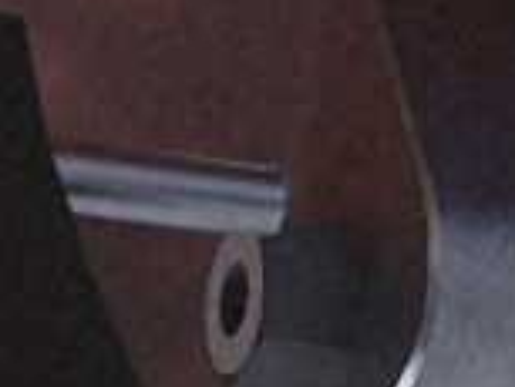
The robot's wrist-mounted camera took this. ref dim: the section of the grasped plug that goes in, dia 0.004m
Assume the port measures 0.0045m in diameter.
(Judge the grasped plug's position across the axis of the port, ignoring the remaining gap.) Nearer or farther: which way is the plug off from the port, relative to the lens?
Nearer
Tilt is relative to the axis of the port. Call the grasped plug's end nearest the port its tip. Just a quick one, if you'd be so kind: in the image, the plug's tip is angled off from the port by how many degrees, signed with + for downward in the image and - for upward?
-2°
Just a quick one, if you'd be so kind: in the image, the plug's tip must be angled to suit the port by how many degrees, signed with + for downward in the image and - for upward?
+2°
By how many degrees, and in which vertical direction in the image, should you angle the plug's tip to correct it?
2° down
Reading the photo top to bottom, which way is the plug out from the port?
Toward the top
